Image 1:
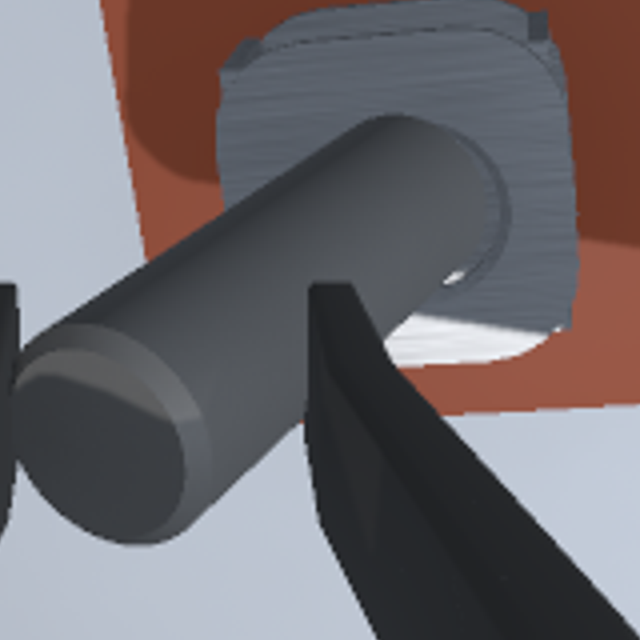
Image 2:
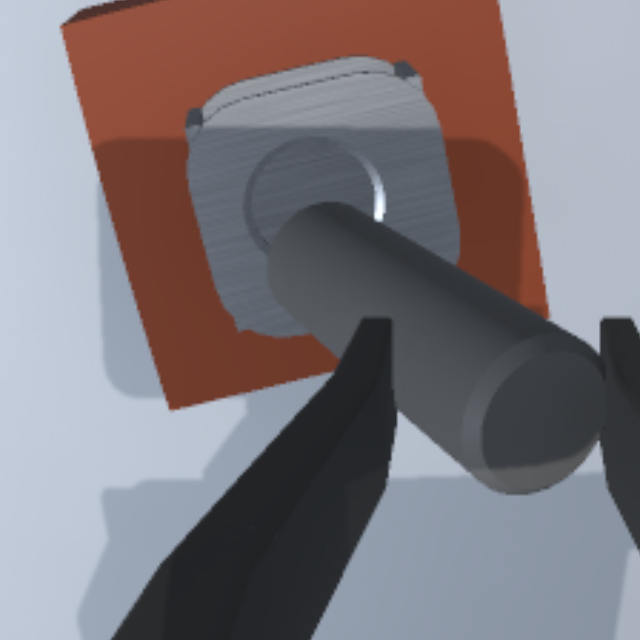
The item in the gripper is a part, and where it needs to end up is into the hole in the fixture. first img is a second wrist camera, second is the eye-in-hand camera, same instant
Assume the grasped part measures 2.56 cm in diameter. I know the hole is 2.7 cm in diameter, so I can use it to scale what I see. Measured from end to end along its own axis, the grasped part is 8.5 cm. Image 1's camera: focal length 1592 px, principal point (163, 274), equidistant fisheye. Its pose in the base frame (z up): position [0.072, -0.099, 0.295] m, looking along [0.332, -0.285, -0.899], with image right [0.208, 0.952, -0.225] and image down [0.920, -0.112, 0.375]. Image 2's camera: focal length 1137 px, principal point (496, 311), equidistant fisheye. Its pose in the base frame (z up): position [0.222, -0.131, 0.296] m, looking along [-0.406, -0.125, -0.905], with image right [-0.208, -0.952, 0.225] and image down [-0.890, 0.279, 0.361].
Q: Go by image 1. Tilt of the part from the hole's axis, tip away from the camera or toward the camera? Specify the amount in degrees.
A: toward, 4°

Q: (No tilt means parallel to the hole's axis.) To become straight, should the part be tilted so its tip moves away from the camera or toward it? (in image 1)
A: It should be tilted so its tip moves away from the camera.

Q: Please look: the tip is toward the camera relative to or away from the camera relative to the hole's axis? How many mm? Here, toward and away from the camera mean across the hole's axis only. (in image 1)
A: toward, 8 mm

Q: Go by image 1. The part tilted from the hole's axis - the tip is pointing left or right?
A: right

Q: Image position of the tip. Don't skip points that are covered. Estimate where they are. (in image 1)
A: (408, 195)

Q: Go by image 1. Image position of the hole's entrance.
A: (414, 213)

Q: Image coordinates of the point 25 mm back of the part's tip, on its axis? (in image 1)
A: (338, 251)

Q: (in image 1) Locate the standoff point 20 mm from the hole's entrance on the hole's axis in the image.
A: (403, 261)

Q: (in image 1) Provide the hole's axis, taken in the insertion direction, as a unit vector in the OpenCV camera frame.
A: [0.22, -0.38, 0.90]

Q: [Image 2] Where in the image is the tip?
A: (321, 259)

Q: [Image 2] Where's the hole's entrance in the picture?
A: (314, 205)

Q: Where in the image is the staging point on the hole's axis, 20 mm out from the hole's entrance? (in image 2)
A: (321, 232)

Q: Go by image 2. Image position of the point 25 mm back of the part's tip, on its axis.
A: (371, 296)

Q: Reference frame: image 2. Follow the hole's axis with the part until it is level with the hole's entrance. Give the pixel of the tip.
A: (316, 239)

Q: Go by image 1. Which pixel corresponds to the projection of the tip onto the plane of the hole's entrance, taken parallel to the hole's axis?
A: (416, 166)

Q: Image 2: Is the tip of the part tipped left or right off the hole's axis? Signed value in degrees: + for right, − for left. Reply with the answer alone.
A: -17
